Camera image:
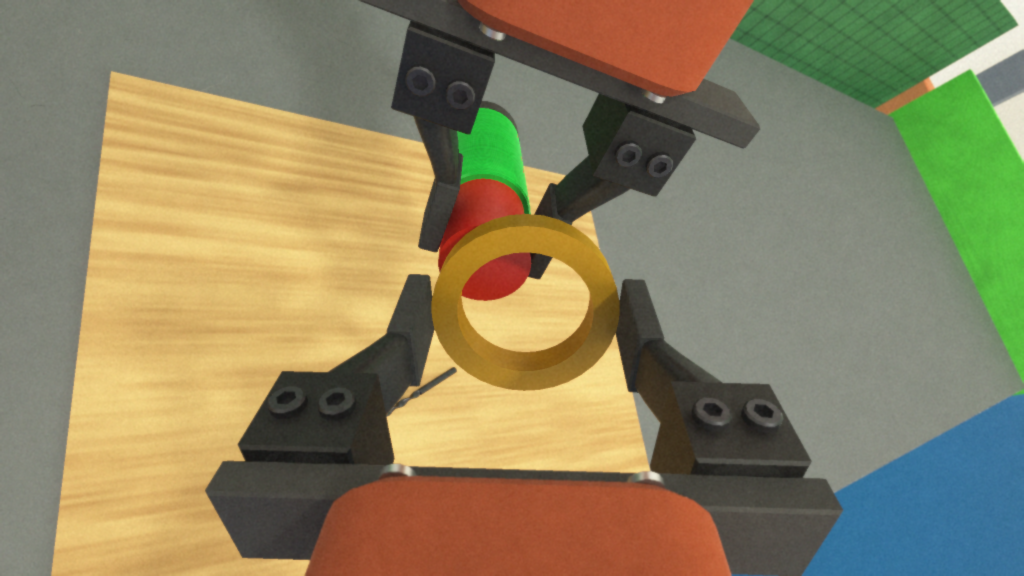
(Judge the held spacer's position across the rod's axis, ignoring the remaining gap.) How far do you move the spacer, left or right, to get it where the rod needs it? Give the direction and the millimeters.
10 mm left
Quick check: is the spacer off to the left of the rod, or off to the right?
It's off to the right.
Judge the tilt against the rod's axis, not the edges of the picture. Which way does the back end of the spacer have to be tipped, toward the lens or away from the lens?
Away from the lens
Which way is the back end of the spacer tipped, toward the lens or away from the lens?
Toward the lens
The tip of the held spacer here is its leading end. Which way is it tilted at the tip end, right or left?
right
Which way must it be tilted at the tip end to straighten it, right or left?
left
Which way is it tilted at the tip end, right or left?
right
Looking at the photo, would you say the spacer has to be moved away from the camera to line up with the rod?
No
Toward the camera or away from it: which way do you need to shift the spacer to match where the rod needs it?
Toward
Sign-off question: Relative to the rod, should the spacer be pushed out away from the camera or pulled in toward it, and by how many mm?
In toward the camera, 6 mm
